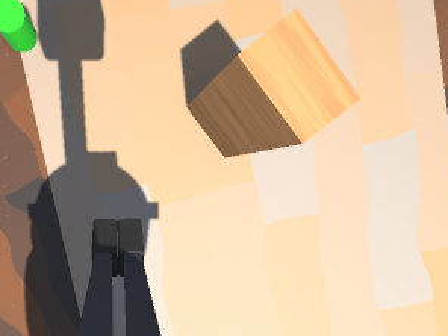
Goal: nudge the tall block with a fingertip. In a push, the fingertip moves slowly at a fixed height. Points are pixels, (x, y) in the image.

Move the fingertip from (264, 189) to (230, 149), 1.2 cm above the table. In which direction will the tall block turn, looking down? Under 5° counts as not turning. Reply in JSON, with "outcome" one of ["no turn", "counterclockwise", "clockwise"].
{"outcome": "clockwise"}
